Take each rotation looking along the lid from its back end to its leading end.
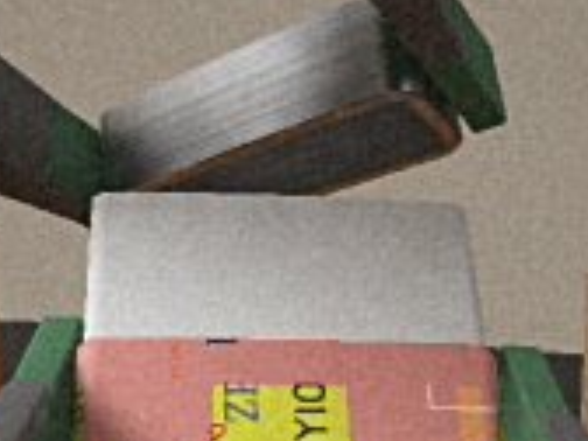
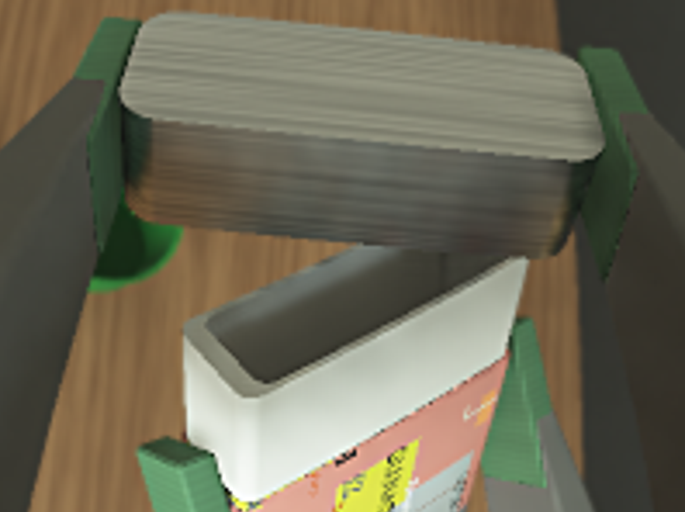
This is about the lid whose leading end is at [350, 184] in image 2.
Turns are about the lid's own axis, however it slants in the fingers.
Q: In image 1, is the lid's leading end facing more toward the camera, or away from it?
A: Toward
